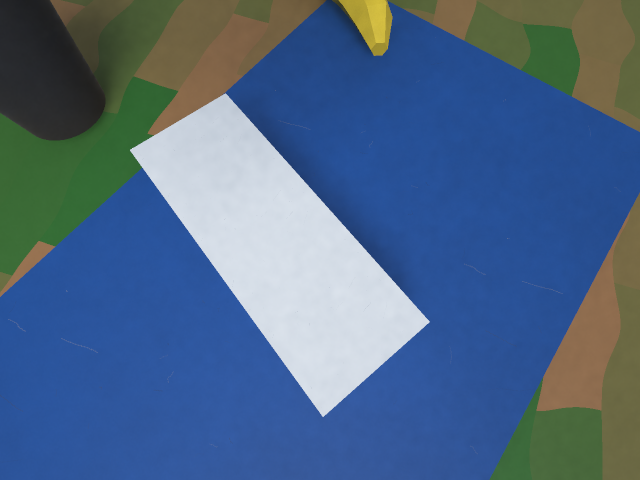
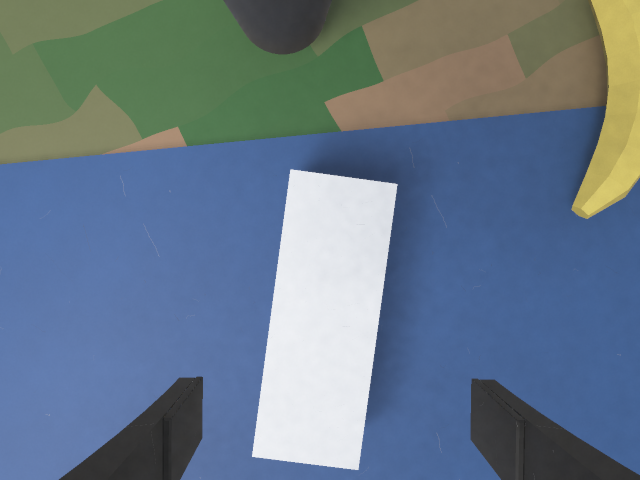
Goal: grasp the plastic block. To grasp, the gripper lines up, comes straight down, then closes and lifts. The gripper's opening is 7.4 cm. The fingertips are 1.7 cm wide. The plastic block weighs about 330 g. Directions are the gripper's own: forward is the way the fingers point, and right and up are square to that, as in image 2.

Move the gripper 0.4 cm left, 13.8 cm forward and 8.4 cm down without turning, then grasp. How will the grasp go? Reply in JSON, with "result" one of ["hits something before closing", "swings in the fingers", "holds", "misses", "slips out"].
{"result": "misses"}

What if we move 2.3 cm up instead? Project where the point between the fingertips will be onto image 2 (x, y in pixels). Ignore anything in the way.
[338, 324]

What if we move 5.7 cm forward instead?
[329, 354]

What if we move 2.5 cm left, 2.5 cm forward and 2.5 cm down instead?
[255, 454]

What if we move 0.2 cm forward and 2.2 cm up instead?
[337, 327]

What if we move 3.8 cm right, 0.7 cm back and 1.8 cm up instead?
[482, 350]

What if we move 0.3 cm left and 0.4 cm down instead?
[327, 422]
